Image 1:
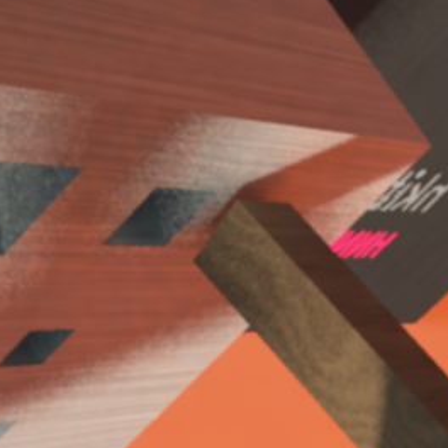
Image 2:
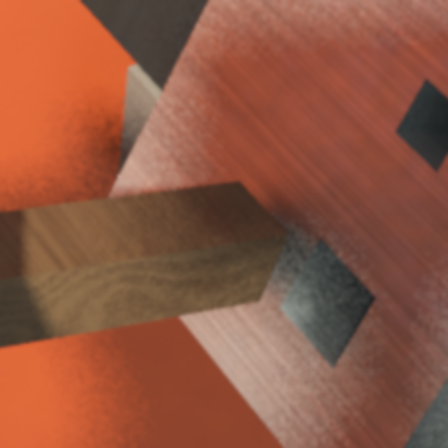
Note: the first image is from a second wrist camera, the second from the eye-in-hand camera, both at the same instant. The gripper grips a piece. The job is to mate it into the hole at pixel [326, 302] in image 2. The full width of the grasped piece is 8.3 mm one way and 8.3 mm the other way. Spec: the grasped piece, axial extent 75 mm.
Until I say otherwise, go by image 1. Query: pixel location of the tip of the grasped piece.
(242, 231)
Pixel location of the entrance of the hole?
(160, 217)
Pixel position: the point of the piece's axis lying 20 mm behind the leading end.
(361, 364)
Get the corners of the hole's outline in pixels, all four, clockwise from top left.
(156, 186), (218, 191), (165, 246), (101, 245)
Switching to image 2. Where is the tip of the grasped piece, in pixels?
(249, 240)
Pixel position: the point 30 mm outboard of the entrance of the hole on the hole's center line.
(81, 313)
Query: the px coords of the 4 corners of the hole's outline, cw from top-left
(320, 237), (376, 297), (333, 369), (279, 307)
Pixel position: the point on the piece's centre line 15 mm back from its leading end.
(125, 260)
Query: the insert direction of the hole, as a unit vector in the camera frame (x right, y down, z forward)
[0.78, 0.08, 0.62]
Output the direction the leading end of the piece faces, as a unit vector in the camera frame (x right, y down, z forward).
[0.83, -0.04, 0.56]
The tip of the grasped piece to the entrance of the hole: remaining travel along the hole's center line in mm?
2.0 mm
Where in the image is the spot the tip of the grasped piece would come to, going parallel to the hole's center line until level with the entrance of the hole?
(263, 240)
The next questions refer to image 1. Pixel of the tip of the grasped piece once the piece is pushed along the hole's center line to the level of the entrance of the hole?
(232, 217)
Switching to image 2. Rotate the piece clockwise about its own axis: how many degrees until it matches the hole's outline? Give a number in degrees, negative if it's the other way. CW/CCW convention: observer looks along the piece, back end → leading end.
0.1
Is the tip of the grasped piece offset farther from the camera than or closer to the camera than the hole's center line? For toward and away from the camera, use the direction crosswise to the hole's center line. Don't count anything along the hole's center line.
Farther
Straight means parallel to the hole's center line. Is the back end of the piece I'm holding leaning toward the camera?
No.
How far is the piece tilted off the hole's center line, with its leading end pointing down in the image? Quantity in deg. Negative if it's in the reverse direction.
-6.2
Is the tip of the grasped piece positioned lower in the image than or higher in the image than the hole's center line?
Higher
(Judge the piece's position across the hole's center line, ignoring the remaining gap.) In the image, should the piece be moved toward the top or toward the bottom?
Bottom
